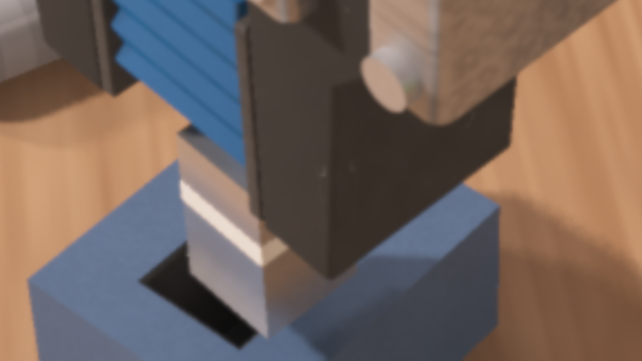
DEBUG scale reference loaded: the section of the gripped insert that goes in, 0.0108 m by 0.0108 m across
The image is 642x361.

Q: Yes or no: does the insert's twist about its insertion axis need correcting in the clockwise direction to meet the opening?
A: No
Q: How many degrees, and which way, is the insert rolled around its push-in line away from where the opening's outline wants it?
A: 6.2° clockwise.
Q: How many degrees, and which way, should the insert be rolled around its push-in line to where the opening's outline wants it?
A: 6.2° counterclockwise.
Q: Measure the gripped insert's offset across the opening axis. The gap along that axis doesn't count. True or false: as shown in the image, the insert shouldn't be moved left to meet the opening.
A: False
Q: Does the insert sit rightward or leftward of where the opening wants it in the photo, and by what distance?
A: Rightward, 3 mm
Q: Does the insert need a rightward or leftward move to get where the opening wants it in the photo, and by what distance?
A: Leftward, 3 mm
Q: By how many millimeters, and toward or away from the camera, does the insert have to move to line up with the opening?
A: 5 mm away from the camera.
